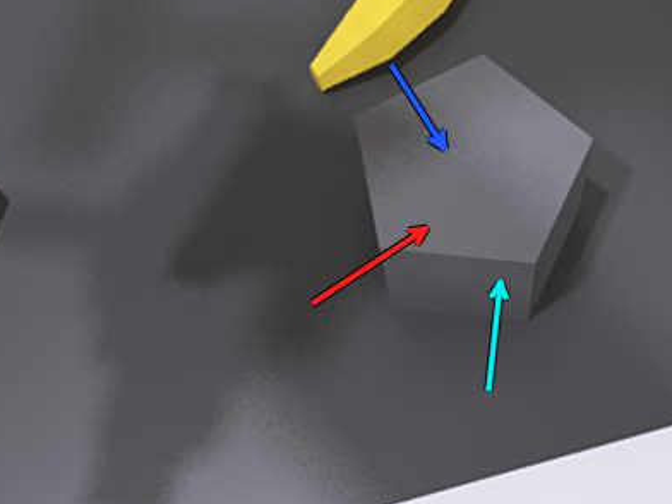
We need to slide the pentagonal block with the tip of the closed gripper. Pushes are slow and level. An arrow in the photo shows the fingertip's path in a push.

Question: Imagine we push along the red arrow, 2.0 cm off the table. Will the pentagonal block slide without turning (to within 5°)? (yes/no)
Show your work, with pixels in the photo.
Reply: The push goes from (313, 302) to (425, 229).
In the photo, it goes mostly right.
The center of mass is at (469, 197).
The push's line passes through the center of mass.
Pushing right, through the center of mass, slides it with almost no turn.
Answer: yes
